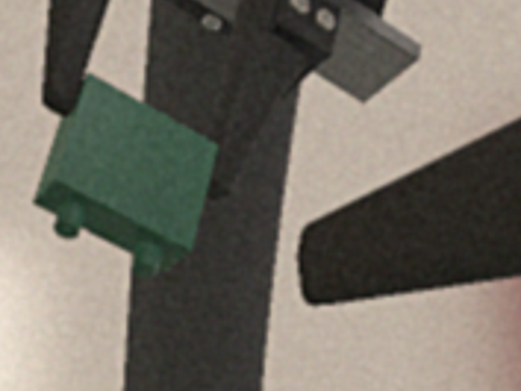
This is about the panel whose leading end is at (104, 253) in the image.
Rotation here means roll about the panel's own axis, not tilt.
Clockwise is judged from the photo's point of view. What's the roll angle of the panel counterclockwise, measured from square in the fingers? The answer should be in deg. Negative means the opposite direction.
0.0
